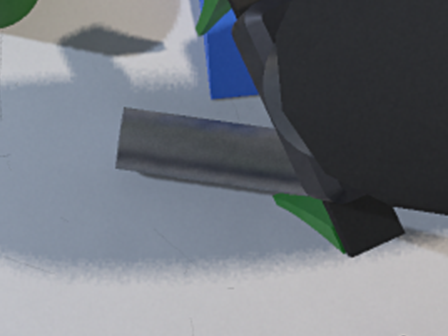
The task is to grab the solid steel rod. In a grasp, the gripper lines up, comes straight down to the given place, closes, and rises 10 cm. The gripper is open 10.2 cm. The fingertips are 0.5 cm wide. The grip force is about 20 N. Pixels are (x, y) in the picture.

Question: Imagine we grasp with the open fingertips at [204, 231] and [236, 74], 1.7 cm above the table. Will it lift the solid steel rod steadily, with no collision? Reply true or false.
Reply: true
